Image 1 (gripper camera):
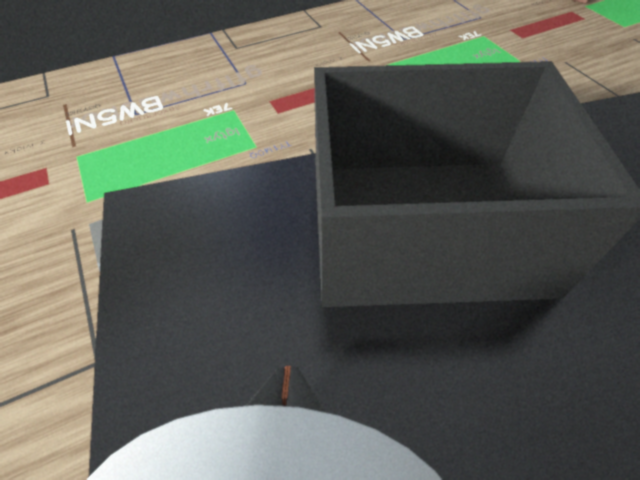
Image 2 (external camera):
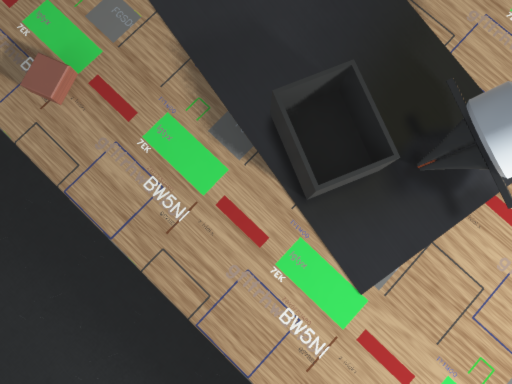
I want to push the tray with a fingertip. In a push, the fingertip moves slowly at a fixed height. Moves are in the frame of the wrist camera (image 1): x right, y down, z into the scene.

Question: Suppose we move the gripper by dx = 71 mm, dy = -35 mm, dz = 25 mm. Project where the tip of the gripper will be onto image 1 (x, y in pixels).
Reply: (479, 271)

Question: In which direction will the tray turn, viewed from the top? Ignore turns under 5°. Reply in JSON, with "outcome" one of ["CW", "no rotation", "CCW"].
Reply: {"outcome": "CCW"}
